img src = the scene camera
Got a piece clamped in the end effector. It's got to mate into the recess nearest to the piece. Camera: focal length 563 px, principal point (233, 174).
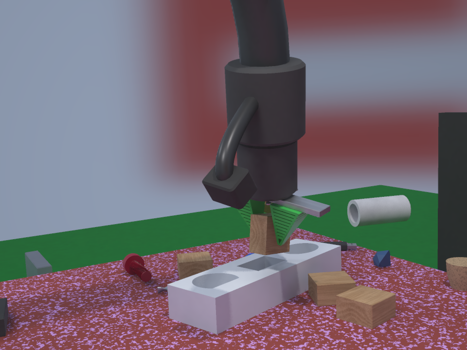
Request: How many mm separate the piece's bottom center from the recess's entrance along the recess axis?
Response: 13.1 mm

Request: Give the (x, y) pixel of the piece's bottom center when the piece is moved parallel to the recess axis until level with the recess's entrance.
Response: (269, 265)

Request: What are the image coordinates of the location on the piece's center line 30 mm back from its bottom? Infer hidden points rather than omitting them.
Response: (270, 221)

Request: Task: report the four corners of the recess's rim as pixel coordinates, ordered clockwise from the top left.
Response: (236, 266), (264, 255), (285, 260), (258, 270)

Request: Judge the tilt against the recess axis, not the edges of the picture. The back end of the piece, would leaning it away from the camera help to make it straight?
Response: No

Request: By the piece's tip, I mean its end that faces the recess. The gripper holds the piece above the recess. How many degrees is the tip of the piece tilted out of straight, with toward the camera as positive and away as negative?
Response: +6°

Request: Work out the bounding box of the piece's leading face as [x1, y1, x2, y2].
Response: [249, 249, 288, 255]

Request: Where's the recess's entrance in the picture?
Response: (261, 263)

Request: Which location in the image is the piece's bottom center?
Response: (269, 252)

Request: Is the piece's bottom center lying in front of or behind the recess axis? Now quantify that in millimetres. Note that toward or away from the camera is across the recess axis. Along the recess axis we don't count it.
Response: Can't tell exactly from this view: probably between 13.0 mm in front and 2.0 mm behind. I'd look again from closer, or from another side.

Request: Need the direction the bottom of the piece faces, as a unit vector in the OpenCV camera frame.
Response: [-0.04, 1.00, 0.03]

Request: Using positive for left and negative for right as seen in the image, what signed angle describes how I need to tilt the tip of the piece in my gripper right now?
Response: -4°
